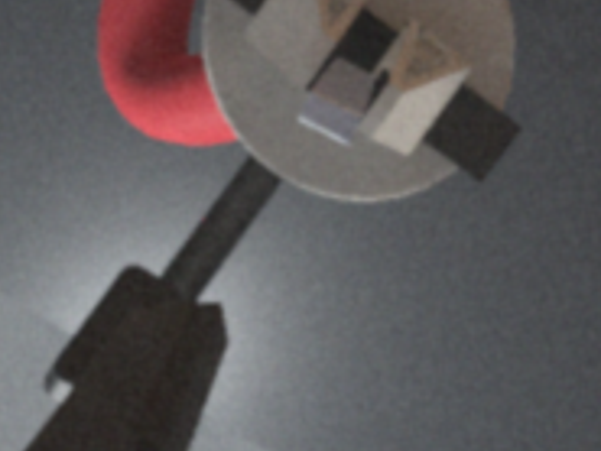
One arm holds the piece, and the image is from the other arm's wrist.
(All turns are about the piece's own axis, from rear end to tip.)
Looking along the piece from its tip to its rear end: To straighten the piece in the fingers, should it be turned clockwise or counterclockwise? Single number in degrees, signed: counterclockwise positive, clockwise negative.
-9
